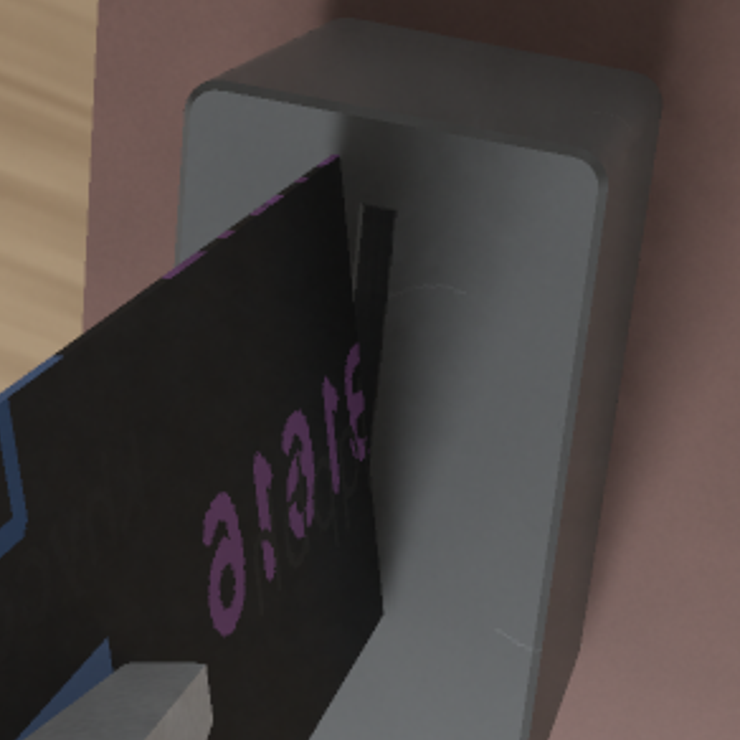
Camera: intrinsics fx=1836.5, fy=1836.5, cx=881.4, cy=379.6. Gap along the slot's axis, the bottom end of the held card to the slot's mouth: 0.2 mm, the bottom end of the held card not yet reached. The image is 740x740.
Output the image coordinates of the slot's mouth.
(353, 449)
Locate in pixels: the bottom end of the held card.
(359, 394)
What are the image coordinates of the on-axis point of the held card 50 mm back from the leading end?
(194, 590)
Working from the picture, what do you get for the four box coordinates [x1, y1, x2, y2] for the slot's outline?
[317, 206, 393, 672]
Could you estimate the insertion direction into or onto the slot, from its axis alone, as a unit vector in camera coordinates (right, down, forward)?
[0.01, -0.33, 0.94]
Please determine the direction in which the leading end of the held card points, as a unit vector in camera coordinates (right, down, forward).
[0.01, -0.33, 0.94]
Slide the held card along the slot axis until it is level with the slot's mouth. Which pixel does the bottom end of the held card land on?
(359, 393)
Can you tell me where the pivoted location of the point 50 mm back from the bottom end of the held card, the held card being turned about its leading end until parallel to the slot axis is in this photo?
(194, 590)
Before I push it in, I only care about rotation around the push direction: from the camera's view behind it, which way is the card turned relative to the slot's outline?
Counterclockwise
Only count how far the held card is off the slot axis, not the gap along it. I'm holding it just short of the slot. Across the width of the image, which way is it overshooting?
To the right.
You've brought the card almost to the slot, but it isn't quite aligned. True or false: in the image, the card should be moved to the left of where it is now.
True
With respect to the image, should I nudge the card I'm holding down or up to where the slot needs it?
down
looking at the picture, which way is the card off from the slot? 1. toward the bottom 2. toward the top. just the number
2
